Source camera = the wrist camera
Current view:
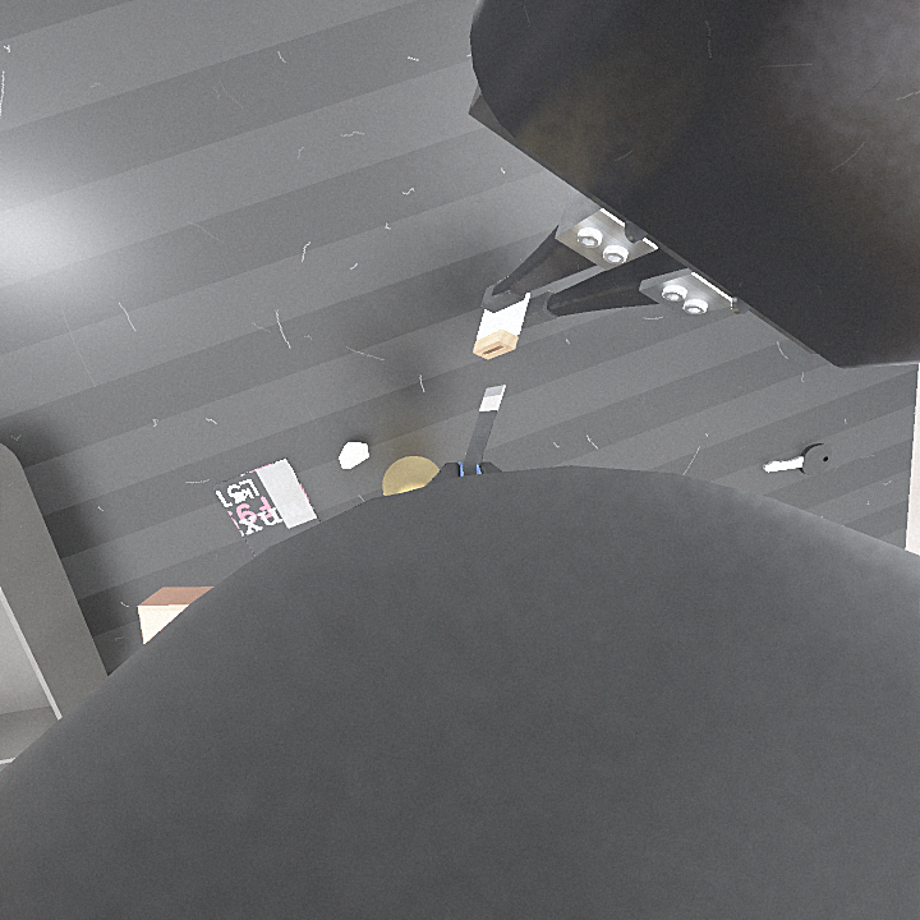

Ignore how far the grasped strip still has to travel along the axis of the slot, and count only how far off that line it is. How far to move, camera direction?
3 mm away from the camera.
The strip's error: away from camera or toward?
Toward the camera.
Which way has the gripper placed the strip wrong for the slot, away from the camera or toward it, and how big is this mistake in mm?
Toward the camera, 3 mm.
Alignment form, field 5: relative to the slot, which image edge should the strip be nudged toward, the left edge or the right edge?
Left edge
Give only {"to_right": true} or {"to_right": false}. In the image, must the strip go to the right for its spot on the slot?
{"to_right": false}
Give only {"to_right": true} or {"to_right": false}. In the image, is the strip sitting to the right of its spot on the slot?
{"to_right": true}
